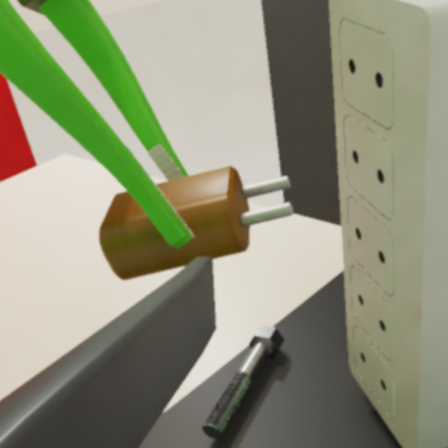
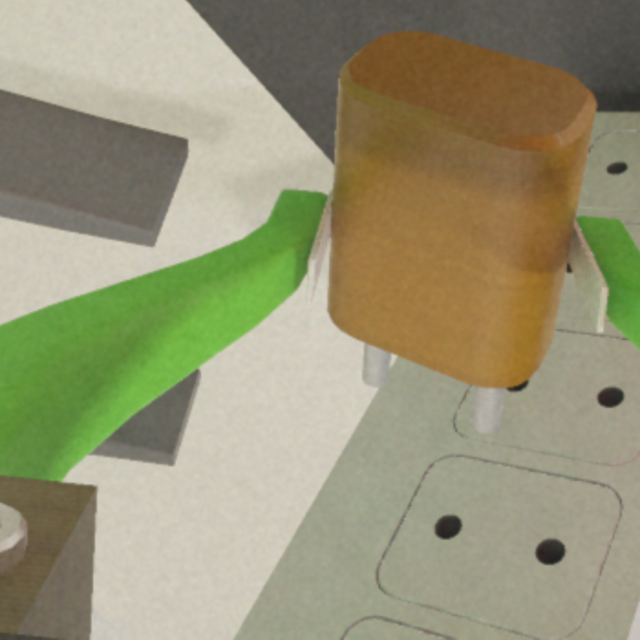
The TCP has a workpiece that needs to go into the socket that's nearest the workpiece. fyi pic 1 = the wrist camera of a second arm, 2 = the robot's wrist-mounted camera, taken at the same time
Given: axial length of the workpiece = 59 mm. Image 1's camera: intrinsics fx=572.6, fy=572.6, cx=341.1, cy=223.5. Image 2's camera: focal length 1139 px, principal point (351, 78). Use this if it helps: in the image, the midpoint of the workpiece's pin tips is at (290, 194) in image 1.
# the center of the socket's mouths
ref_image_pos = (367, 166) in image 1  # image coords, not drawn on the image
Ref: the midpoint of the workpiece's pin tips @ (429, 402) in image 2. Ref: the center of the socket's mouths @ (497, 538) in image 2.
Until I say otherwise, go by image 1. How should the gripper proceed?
Tilt the workpiece's rear end 20.9 deg toward the viewer, pivoting on its tip. Shift the workpiece 2.9 mm toward the top of the picture and 2.9 mm away from the viewer. Then push it straight in.

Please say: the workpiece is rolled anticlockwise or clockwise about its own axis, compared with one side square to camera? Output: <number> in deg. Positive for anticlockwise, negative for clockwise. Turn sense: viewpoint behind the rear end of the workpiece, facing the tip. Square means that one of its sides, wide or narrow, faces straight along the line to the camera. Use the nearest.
-27.6

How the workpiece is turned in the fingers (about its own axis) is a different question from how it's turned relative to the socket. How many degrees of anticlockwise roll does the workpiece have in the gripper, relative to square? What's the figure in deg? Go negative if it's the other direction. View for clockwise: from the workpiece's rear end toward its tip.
-22.4
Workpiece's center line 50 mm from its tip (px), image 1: (145, 229)
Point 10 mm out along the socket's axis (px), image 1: (342, 172)
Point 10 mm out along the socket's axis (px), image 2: (482, 500)
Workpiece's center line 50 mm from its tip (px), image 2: (460, 138)
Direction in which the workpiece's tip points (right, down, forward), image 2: [-0.05, 0.86, 0.51]
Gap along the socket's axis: 31.1 mm
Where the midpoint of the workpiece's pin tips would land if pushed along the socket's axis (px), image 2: (479, 527)
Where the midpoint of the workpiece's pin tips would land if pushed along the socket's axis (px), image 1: (372, 173)

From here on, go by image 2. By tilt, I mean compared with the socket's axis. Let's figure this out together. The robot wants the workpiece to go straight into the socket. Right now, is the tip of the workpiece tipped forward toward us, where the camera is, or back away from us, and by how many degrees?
Back away from us, 5.4 degrees.

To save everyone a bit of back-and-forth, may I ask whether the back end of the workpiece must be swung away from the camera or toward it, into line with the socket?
Away
